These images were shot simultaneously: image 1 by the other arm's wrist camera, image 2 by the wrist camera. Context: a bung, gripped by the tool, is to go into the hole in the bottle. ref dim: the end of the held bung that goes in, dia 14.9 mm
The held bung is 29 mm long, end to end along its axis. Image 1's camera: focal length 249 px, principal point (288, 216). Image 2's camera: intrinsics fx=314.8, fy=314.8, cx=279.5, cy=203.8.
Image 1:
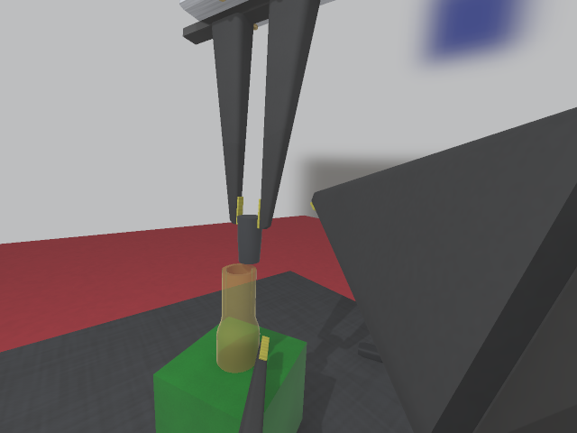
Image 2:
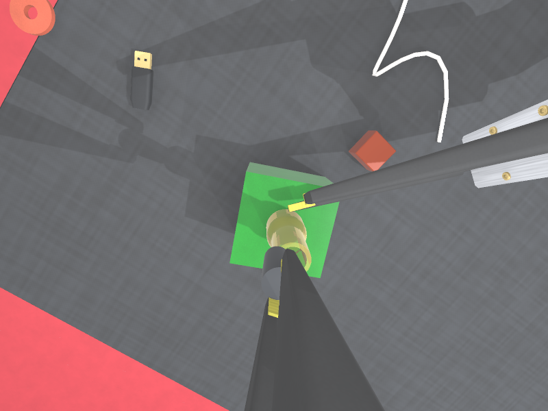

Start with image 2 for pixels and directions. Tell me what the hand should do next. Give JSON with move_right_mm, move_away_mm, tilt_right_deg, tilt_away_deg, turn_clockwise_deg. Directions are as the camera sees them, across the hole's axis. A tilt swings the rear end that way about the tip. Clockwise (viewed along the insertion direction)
{"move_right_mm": 8.0, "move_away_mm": 4.2, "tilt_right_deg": 0, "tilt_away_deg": 0, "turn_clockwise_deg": 0}
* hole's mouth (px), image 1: (239, 269)
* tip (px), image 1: (249, 260)
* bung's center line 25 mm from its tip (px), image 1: (250, 222)
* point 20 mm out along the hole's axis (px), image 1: (239, 237)
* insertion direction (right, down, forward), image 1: [-0.04, 0.99, 0.16]
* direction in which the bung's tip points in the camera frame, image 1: [-0.04, 0.99, 0.15]
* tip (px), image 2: (276, 257)
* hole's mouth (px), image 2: (292, 260)
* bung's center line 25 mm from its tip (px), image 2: (278, 280)
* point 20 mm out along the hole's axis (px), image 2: (296, 277)
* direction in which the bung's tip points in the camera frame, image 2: [-0.05, -0.23, 0.97]
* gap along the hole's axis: 3.0 mm
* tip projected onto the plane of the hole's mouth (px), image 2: (276, 255)
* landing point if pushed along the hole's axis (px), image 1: (249, 265)
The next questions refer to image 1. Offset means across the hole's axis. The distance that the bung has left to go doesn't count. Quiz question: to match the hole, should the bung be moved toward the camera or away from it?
Toward it
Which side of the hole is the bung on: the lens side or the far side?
the far side
